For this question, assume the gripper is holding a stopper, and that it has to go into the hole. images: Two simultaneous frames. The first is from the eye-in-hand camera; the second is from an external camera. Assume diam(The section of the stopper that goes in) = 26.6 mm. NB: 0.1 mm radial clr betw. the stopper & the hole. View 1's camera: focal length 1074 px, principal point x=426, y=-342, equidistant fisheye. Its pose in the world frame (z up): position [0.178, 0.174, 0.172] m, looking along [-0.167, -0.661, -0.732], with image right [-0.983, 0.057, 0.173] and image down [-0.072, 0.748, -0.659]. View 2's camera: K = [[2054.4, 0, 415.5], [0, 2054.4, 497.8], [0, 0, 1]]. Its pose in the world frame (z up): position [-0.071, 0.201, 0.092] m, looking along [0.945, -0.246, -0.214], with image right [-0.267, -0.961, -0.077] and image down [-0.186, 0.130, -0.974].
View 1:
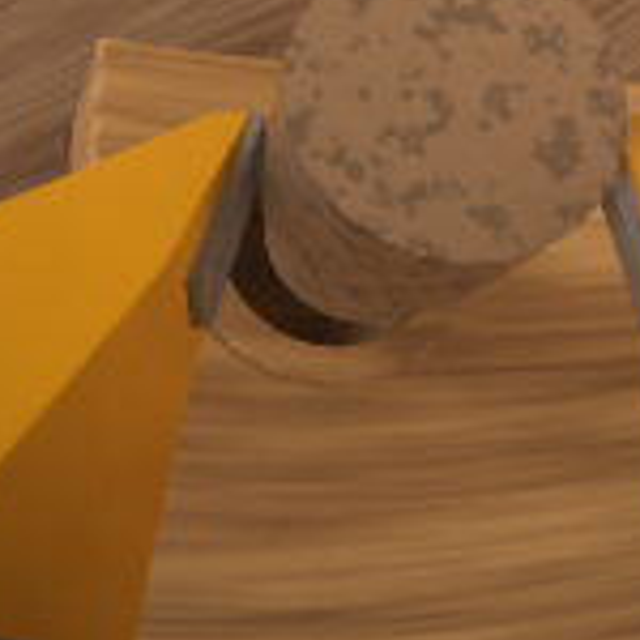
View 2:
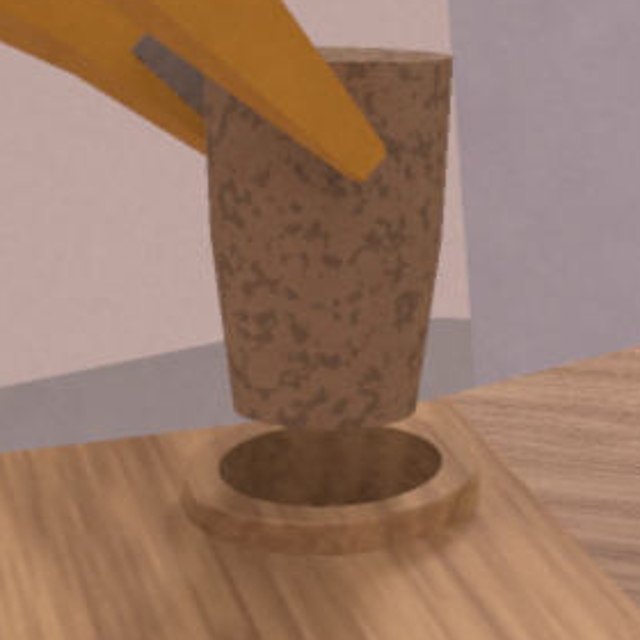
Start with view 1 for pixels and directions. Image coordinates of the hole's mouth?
x=331, y=236
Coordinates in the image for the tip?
x=360, y=230
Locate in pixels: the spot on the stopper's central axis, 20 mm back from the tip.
x=401, y=175
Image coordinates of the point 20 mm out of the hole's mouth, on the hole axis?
x=388, y=201
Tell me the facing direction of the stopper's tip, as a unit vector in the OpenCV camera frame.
[-0.25, 0.71, 0.66]
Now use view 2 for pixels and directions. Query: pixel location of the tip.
x=324, y=407
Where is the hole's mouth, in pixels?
x=330, y=462
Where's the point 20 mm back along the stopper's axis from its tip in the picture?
x=326, y=238
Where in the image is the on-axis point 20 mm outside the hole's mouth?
x=323, y=302
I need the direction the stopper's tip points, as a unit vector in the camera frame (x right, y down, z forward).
[-0.02, 0.96, 0.27]
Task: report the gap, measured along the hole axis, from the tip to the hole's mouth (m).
0.007 m
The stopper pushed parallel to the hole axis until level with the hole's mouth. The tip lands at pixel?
x=327, y=466
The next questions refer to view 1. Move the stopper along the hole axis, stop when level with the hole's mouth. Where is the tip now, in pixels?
x=341, y=242
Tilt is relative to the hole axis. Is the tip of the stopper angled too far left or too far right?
Too far right
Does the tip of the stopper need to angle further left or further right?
Further left
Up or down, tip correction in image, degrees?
Up 4°
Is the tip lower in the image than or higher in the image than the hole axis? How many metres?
lower, 0.001 m
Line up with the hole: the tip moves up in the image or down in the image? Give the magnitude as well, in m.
up, 0.001 m
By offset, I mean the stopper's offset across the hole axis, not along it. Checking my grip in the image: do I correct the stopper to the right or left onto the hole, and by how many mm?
Left, 1 mm
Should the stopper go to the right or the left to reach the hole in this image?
The left
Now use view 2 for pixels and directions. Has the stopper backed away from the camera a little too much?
No
